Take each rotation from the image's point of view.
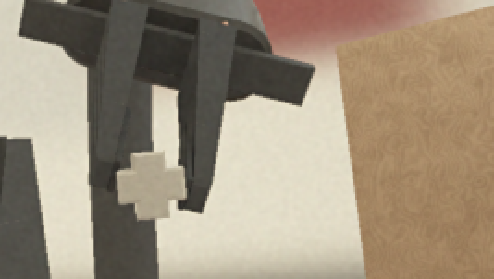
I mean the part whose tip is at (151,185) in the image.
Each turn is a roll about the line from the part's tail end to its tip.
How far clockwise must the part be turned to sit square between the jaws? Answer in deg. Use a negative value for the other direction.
19
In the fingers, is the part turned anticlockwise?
yes
